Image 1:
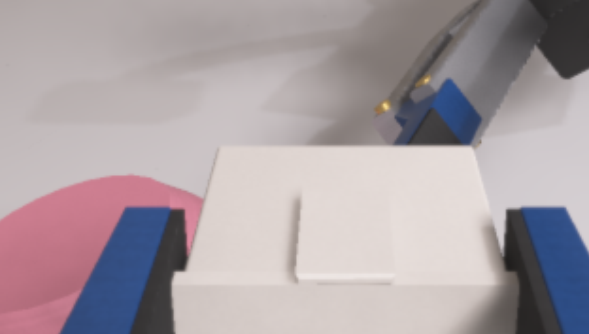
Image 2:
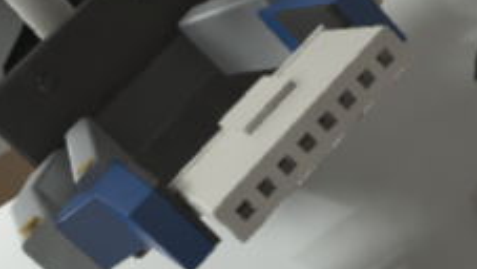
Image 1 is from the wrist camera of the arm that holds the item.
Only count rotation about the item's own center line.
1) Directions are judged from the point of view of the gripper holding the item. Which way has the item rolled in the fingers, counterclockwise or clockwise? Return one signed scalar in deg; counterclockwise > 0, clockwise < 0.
0.0
